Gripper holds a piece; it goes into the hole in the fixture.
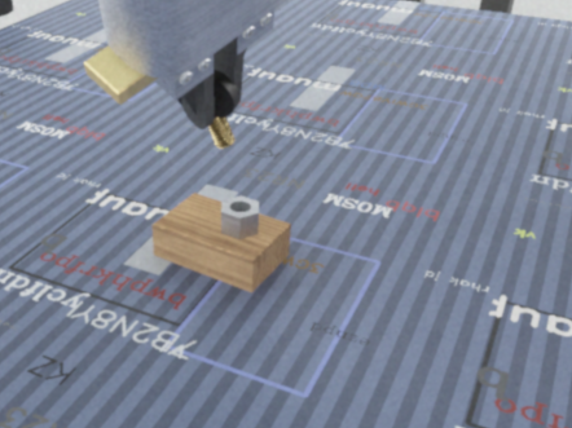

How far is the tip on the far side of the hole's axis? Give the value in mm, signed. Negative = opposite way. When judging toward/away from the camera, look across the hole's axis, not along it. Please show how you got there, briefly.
Tip at (225, 142), hole at (240, 206)
Gap along the axis ≈ 23.2 mm
Pushed straight in, it lands at (224, 194)
Its miss has a component of 12.3 px away from the camera
Scale that way ≈ 1.26 px/mm
Offset = 12.3 / 1.26 = 9.8 mm
Answer: 9.8
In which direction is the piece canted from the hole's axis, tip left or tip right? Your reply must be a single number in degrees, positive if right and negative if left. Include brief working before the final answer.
Tip at (225, 142)
10 mm back along its center line: (217, 122)
If it were straight, that would be at (225, 118)
The difference has a component of 8.2 px left
At about 2.61 px/mm, that's 8.2 / 2.61 = 3.1 mm
Its rear end leans asin(3.1 / 10) = 18° that way, so its tip points right
Answer: 18
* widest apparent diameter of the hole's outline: 22 px
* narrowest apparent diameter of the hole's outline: 11 px
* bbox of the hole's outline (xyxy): [229, 201, 251, 212]
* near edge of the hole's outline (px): (240, 212)
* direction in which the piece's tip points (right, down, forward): [0.33, 0.69, 0.64]
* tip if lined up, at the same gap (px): (241, 154)
